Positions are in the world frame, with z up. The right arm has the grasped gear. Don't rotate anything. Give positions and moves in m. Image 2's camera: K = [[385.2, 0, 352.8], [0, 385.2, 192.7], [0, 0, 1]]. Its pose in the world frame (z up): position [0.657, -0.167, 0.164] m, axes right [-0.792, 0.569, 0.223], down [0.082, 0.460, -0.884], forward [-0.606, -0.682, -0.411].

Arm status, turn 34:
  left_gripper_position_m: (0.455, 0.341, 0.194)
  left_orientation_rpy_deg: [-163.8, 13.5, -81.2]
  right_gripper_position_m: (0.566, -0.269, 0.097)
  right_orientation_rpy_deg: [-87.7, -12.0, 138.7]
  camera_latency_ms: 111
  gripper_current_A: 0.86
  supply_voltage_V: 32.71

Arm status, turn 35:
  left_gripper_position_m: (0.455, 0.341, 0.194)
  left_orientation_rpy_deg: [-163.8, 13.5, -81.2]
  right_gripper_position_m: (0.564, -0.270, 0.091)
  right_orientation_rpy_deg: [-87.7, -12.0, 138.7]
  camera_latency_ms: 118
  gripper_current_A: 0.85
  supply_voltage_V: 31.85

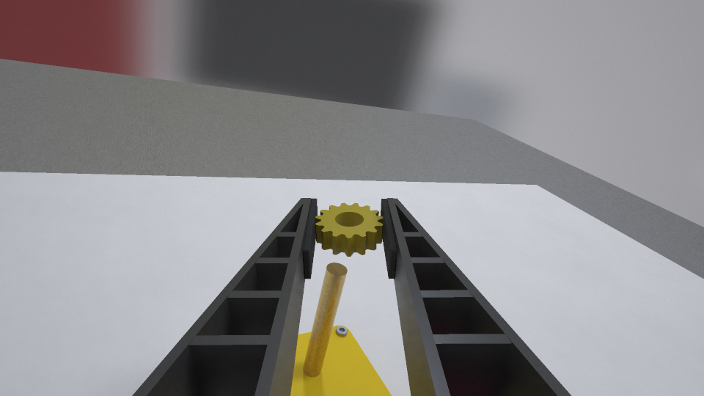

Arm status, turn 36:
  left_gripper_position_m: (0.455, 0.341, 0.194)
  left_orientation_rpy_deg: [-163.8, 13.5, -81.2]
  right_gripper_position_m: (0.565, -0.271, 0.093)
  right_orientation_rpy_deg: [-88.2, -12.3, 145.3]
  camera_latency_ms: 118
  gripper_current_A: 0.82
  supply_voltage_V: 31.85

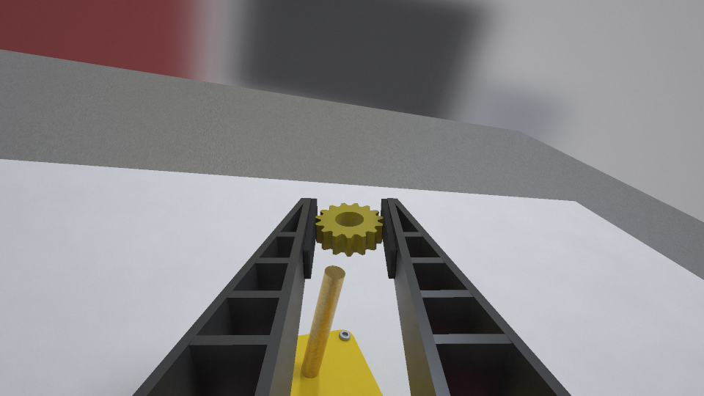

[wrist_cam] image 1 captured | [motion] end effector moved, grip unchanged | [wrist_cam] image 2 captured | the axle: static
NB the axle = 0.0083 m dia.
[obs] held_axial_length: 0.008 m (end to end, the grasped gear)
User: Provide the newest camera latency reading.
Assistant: 118 ms
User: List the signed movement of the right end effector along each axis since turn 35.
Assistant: (0.001, -0.001, 0.002)
